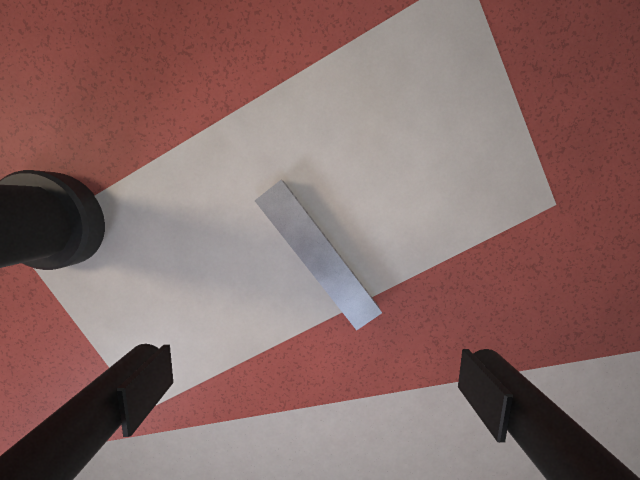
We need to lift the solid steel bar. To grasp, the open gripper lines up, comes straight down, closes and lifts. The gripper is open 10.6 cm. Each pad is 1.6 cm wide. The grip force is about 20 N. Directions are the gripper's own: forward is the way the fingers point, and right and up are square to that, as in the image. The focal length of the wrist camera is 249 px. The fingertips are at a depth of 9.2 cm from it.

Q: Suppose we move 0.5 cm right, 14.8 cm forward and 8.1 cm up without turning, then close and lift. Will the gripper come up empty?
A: Yes.

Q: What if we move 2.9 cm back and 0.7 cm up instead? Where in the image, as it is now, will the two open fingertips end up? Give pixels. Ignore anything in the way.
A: [103, 413] and [525, 420]

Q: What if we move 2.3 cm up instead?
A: [167, 305] and [466, 309]

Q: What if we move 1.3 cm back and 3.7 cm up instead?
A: [134, 278] and [498, 284]

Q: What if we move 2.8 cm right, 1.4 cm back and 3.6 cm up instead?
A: [229, 286] and [596, 292]
